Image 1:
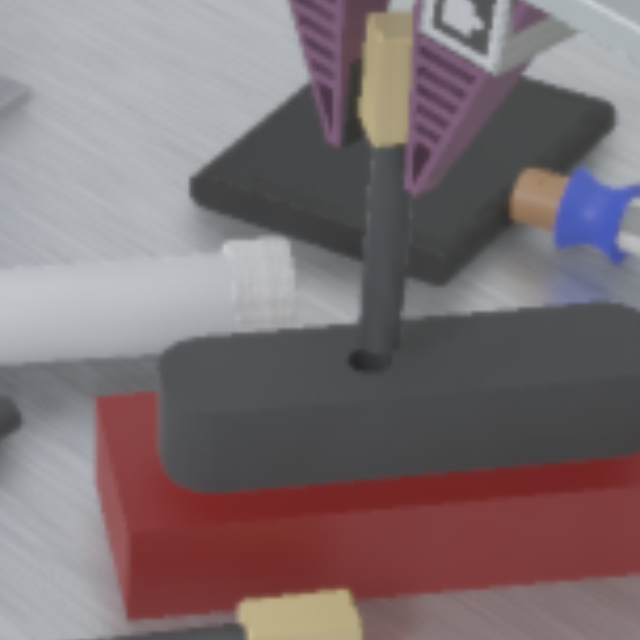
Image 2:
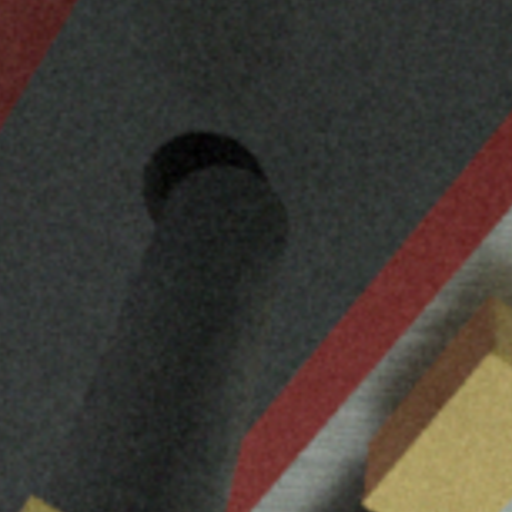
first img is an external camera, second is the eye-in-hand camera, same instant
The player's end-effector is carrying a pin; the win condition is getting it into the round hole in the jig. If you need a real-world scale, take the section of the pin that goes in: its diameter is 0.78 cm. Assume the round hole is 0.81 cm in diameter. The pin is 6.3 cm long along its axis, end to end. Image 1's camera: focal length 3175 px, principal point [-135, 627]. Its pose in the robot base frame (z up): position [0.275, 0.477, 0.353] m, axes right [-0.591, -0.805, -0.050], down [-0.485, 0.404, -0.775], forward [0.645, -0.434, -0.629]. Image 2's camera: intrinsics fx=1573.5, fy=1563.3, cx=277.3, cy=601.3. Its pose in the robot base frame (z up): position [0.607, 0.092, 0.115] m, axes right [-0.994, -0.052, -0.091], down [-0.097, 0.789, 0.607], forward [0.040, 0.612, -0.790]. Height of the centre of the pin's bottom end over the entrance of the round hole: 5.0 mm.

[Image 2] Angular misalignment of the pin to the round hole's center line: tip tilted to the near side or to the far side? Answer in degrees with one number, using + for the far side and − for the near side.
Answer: 1.9
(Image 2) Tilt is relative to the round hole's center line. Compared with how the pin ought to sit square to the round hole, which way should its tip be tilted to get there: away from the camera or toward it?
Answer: Toward it
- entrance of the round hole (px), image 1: [369, 360]
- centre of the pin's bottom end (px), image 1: [378, 342]
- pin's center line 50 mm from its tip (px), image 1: [399, 95]
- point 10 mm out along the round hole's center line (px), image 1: [372, 314]
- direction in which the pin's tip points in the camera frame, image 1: [0.03, 0.79, 0.61]
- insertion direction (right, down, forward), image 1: [0.05, 0.78, 0.63]
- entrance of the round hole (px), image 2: [205, 192]
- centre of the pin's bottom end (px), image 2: [225, 228]
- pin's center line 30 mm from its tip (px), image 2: [144, 481]
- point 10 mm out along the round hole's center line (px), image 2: [183, 261]
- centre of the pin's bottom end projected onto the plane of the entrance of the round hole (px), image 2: [234, 195]
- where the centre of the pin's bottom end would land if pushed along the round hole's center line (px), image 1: [377, 365]
